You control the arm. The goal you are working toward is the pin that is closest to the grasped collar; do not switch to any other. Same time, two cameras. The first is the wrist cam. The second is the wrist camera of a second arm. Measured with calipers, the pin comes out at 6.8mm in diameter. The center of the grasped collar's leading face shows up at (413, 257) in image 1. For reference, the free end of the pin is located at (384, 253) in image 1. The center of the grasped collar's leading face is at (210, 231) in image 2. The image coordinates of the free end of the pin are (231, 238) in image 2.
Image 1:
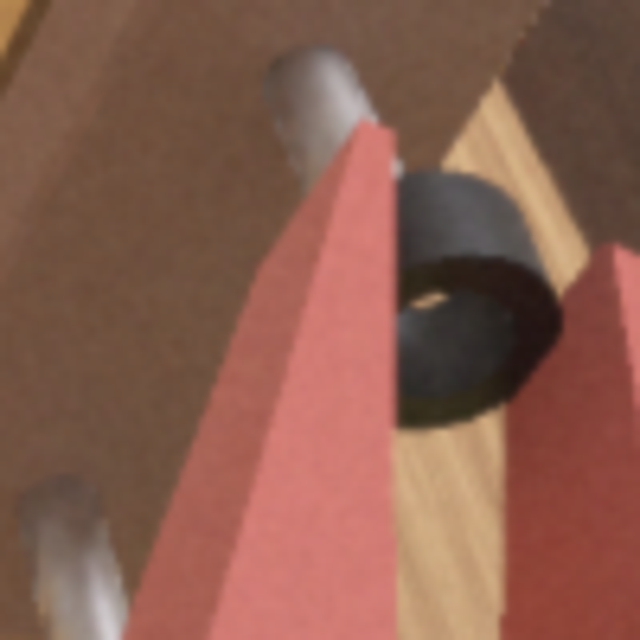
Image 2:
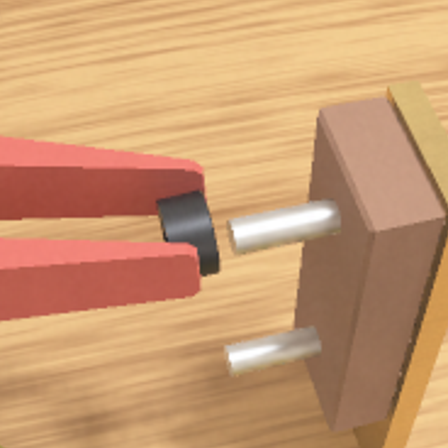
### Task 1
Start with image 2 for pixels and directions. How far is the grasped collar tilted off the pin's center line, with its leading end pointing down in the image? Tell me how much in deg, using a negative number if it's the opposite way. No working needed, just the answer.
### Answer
-1

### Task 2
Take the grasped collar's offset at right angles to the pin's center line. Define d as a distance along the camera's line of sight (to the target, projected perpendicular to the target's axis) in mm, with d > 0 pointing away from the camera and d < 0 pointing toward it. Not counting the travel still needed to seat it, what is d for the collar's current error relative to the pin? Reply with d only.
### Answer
-1.8

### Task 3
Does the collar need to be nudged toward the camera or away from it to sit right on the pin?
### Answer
Away from it

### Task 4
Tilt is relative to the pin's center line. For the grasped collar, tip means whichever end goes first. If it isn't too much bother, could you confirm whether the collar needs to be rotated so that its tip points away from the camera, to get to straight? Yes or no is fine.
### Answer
Yes

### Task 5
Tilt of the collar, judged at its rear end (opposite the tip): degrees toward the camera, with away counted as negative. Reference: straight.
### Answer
-4°
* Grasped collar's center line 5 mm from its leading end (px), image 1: (432, 310)
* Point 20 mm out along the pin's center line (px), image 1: (478, 459)
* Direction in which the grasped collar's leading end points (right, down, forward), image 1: [-0.25, -0.69, 0.68]
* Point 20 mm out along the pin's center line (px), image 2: (124, 261)
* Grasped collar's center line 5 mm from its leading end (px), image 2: (183, 237)
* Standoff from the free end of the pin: 3.8 mm
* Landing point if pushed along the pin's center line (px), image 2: (230, 226)
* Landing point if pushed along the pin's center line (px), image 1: (396, 221)
